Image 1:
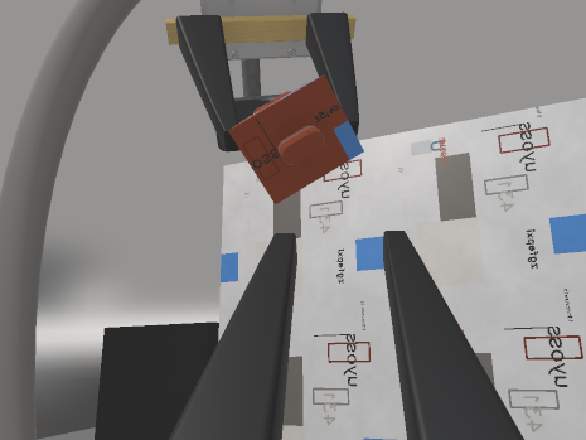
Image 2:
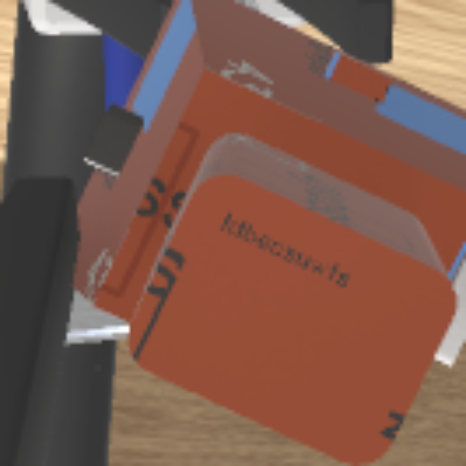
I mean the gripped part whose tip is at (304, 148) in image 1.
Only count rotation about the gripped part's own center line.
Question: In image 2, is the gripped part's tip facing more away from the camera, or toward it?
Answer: away
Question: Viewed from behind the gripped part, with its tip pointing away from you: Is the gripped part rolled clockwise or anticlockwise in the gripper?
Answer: clockwise
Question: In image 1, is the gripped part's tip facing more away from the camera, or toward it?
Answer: toward
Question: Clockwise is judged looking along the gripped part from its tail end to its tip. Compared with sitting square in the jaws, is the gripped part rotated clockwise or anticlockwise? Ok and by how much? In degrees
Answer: 27 degrees clockwise
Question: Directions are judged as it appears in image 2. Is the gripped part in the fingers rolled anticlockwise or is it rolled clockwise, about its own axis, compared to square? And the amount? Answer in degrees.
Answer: 27 degrees clockwise
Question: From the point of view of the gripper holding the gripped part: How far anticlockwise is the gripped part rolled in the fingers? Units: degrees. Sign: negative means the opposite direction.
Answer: -27
